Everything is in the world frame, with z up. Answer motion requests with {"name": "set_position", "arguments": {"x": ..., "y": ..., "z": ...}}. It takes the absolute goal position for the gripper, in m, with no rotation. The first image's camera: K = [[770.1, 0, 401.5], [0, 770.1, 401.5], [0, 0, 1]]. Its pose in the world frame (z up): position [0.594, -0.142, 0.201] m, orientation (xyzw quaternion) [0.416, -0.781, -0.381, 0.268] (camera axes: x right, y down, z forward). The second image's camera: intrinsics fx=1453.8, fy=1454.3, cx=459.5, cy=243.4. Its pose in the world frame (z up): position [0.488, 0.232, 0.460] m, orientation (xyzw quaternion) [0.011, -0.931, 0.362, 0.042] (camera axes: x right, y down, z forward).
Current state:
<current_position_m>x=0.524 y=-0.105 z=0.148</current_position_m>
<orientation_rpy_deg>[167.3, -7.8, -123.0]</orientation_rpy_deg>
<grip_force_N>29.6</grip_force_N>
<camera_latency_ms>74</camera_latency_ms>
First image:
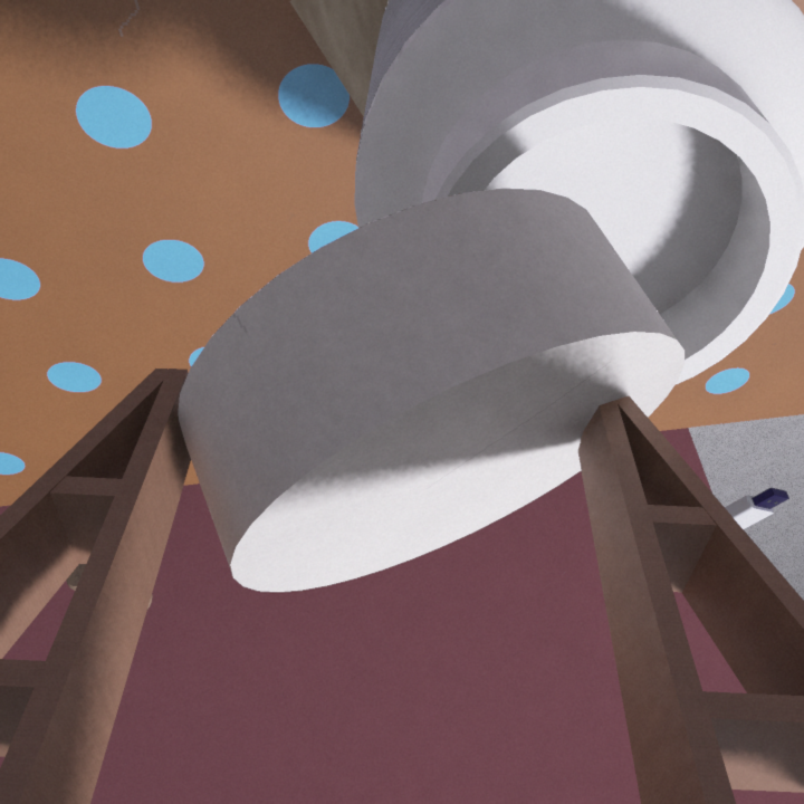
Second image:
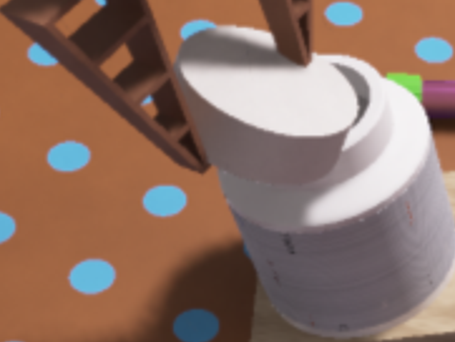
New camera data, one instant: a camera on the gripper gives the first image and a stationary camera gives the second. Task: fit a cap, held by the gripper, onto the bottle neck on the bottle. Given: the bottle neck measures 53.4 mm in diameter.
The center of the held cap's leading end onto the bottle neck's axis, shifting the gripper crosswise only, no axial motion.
{"name": "set_position", "arguments": {"x": 0.512, "y": -0.131, "z": 0.151}}
